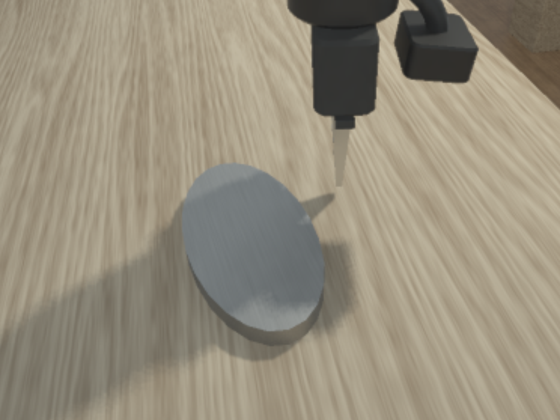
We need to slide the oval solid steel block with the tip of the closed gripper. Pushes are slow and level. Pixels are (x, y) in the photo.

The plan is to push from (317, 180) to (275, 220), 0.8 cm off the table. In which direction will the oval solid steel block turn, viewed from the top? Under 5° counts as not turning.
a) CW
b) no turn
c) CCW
b
